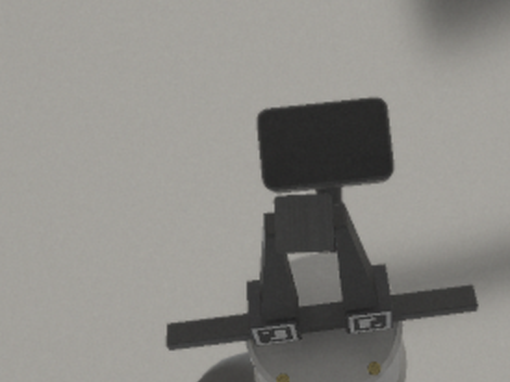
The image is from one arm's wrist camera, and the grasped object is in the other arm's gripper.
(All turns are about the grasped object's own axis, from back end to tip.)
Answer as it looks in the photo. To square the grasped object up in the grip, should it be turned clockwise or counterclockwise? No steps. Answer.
counterclockwise
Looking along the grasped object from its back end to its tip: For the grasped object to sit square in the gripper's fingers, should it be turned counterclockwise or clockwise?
clockwise
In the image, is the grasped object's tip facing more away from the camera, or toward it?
toward
